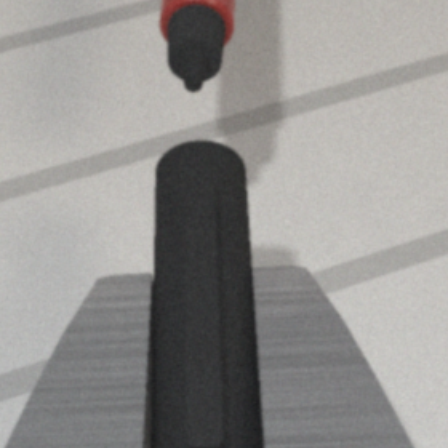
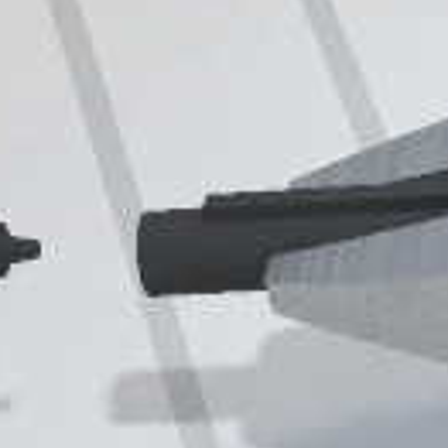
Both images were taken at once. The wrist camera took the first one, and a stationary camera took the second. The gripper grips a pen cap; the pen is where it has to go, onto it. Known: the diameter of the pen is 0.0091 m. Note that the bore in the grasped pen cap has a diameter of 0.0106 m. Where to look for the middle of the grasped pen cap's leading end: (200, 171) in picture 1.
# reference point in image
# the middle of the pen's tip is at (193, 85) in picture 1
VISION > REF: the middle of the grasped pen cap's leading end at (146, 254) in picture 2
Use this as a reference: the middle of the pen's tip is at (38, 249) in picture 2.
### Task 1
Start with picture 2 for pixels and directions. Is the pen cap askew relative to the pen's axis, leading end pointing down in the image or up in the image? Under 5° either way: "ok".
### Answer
ok
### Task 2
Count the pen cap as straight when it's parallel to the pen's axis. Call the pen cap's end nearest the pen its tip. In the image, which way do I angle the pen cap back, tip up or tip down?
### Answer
Tip up
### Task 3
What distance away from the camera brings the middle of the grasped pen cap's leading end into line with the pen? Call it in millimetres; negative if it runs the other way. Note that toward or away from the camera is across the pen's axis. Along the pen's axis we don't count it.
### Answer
-2.6
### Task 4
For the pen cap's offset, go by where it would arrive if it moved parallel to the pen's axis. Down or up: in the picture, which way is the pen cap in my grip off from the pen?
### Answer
down
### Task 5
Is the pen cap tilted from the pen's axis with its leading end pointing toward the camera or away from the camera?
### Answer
toward
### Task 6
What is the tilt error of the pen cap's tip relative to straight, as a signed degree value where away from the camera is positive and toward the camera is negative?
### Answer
-2°
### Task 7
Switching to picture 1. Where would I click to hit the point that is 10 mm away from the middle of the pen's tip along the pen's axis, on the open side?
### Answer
(190, 132)
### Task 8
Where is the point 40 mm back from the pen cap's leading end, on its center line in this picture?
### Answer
(206, 421)
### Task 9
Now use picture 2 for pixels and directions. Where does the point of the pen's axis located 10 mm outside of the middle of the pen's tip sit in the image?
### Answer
(104, 247)
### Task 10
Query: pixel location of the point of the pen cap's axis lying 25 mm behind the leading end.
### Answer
(315, 244)
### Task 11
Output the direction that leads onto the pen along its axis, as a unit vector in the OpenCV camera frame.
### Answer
[-0.99, 0.03, 0.16]
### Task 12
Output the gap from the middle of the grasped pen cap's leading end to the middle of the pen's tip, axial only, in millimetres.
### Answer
15.4 mm
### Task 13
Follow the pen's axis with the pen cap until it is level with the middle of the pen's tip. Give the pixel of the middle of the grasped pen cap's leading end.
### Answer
(43, 256)
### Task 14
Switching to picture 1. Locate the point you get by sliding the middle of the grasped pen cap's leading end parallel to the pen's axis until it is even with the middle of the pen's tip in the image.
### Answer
(204, 97)
